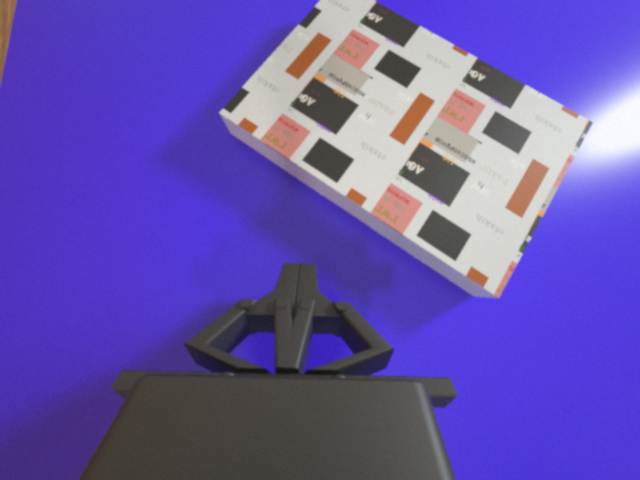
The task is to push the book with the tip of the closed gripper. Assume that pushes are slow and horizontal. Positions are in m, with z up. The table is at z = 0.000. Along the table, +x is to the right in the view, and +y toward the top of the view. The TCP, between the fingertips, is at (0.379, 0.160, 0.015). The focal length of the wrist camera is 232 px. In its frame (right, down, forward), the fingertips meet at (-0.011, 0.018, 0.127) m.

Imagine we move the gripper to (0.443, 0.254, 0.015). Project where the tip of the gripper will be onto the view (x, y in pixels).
(404, 120)

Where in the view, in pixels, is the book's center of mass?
(401, 128)

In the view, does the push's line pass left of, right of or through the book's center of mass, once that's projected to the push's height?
Through it

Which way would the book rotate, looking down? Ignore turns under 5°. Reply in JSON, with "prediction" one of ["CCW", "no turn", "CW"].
{"prediction": "no turn"}
